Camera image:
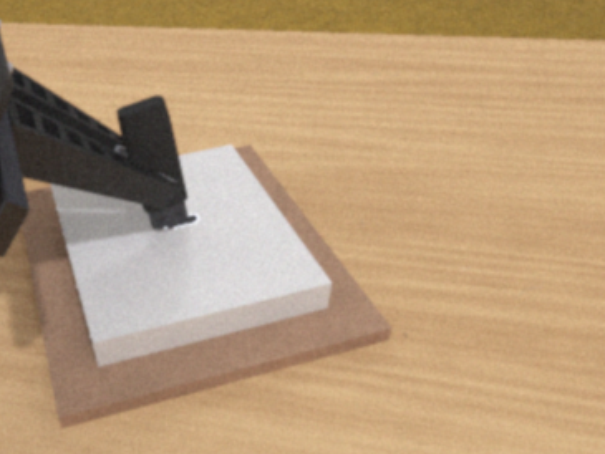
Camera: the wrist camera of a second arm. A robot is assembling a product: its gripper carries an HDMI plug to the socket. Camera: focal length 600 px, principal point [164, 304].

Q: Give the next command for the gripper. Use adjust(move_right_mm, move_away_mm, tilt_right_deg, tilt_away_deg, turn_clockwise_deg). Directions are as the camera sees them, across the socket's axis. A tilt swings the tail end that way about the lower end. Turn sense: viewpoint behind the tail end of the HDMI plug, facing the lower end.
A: adjust(3.4, 2.8, 8, 1, 1)
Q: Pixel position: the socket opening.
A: [179, 222]
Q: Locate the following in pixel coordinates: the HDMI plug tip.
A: [170, 222]
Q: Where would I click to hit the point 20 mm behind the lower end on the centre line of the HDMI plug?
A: [159, 177]
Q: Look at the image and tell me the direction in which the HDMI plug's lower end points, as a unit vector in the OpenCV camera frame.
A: [0.21, 0.67, 0.71]
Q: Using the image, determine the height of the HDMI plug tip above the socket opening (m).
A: 0.002
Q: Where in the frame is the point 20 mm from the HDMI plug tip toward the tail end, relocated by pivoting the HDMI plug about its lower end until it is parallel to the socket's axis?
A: [167, 176]
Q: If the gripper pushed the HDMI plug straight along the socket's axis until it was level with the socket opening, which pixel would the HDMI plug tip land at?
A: [170, 227]
